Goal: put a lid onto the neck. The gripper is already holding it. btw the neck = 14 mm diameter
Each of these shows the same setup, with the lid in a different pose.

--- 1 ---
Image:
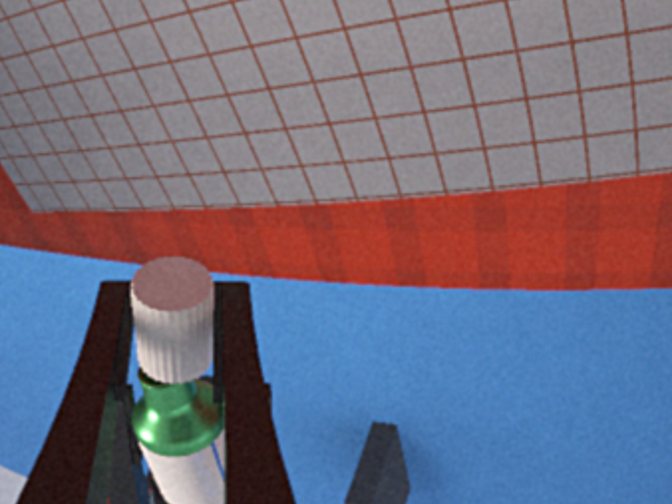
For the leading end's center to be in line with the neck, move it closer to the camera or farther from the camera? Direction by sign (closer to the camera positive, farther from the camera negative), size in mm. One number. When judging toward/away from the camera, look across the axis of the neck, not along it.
-3.7

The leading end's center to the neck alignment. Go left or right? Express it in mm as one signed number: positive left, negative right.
4.5

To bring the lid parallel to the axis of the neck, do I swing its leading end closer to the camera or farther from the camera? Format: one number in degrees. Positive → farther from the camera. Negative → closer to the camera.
-6

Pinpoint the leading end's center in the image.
(175, 355)

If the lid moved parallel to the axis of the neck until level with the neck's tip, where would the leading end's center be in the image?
(181, 373)

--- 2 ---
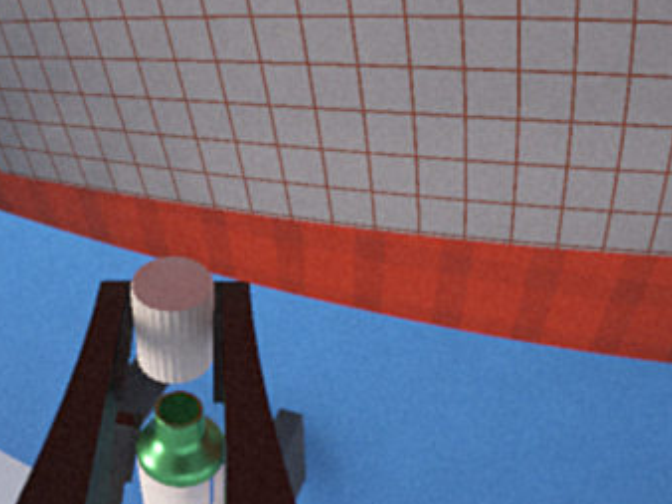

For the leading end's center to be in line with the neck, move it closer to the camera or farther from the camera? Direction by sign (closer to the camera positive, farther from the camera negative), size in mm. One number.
0.0

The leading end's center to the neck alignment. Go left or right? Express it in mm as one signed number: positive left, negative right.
0.0

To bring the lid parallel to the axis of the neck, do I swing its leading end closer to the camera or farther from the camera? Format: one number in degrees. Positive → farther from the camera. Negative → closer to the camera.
0

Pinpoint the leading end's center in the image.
(175, 355)

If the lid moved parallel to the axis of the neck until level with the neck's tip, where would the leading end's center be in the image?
(178, 408)

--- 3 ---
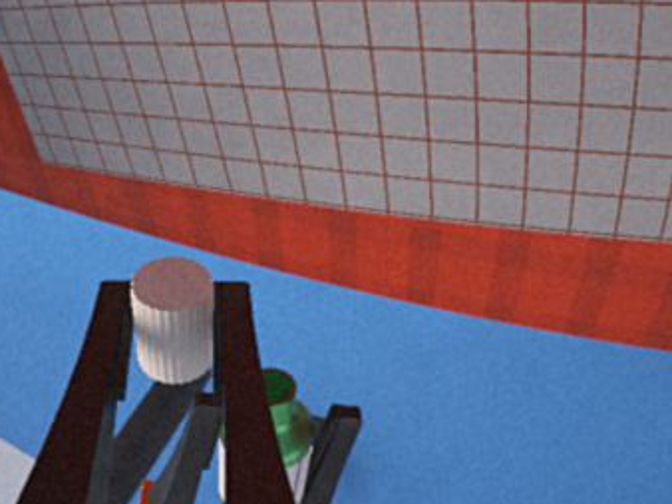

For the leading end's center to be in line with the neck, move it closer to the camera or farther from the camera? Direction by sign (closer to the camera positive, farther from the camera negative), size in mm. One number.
1.5

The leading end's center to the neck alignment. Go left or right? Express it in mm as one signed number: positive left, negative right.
-24.9

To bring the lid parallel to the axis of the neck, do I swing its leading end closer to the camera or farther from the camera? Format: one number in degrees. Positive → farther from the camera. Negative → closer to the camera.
0

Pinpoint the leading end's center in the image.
(175, 355)

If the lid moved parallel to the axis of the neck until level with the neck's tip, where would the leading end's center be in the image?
(177, 381)

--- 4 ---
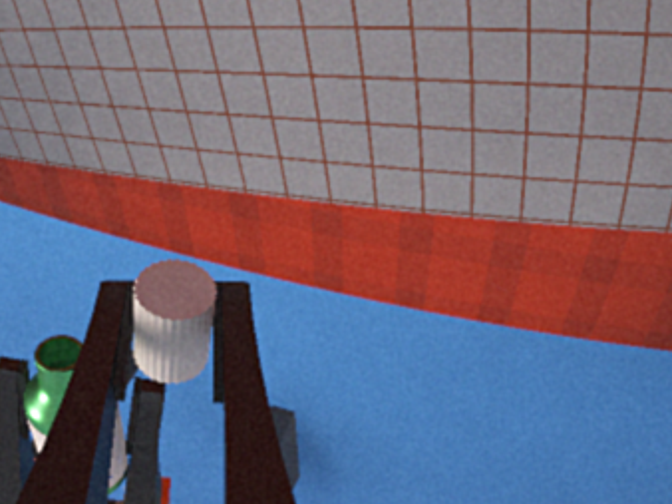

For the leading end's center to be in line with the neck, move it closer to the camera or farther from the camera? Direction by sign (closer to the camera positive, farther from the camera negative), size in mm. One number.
-6.6

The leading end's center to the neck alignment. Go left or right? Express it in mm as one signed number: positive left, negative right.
29.1

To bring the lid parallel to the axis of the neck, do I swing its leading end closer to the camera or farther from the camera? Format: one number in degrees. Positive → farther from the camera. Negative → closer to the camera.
-6

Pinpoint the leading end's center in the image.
(171, 353)

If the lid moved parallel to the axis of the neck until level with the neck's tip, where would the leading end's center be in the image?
(171, 357)

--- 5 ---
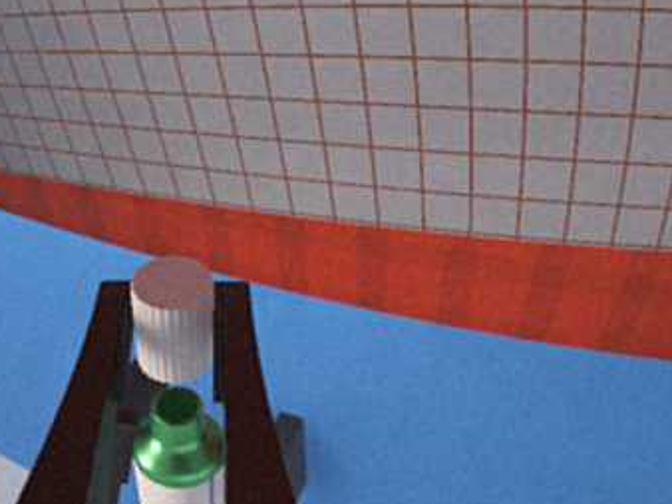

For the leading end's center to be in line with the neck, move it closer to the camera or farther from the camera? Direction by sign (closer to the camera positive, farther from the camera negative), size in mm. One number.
4.6

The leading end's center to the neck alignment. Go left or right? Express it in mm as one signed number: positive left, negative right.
0.4

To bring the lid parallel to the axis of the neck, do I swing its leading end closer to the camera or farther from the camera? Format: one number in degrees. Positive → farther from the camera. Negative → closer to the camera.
1

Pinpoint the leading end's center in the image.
(175, 355)

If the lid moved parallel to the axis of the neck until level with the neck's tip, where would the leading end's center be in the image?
(177, 392)

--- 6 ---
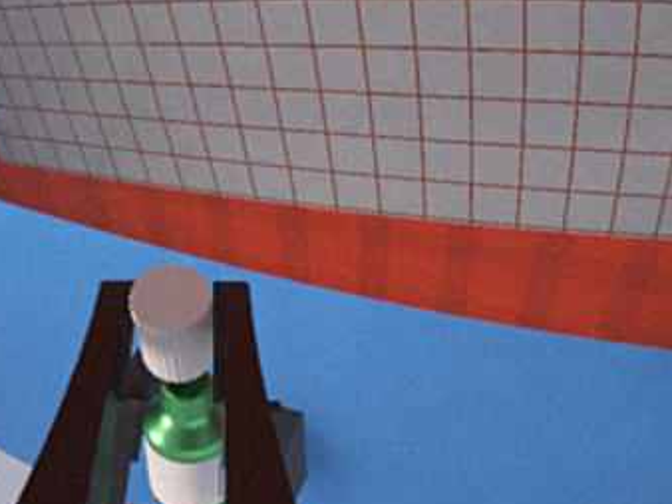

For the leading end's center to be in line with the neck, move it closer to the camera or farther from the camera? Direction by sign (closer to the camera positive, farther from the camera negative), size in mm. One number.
0.8

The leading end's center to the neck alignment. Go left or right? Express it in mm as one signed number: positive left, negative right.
-1.7

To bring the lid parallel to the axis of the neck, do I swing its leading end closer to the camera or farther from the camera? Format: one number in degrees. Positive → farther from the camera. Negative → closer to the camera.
-12

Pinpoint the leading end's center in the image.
(179, 350)

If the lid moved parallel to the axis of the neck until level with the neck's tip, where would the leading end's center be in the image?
(180, 379)

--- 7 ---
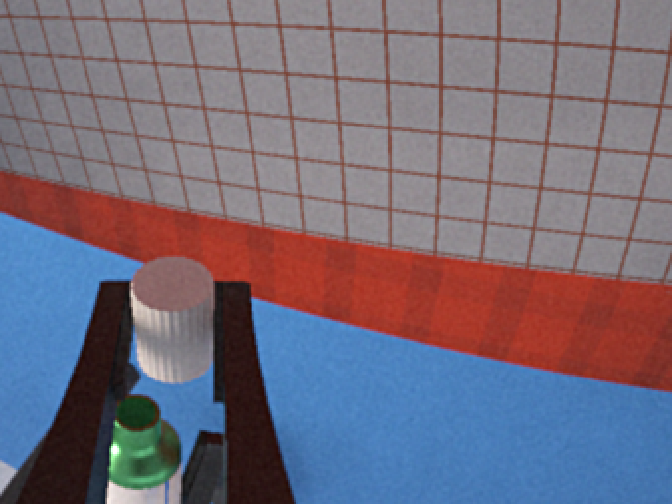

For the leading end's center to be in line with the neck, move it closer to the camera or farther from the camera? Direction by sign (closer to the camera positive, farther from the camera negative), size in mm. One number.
-0.8

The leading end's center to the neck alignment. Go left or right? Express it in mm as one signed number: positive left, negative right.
10.7

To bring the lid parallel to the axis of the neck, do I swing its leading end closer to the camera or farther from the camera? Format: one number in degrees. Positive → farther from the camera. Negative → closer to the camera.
0

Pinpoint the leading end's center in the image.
(175, 355)

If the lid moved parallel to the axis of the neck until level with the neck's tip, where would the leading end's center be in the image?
(174, 414)

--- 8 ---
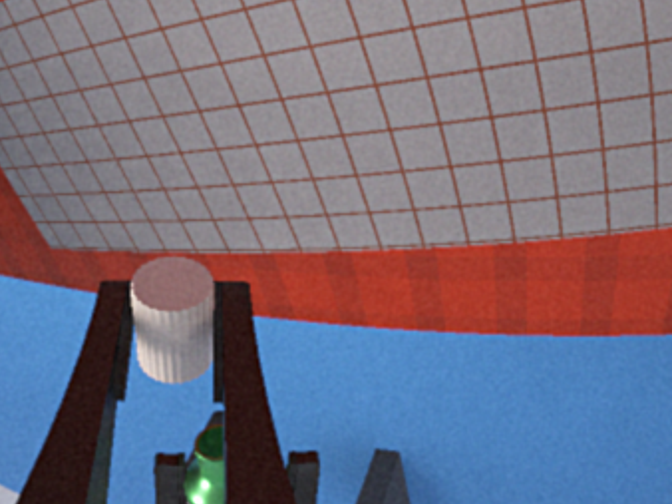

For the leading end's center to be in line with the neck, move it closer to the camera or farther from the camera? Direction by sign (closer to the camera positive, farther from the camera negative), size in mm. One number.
6.6

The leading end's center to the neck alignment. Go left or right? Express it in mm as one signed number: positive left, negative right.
-4.4

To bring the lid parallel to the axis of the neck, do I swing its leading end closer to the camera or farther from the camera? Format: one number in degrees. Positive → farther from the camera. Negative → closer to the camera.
-7

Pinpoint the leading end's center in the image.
(175, 355)

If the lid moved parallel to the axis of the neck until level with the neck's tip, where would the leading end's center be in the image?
(197, 429)
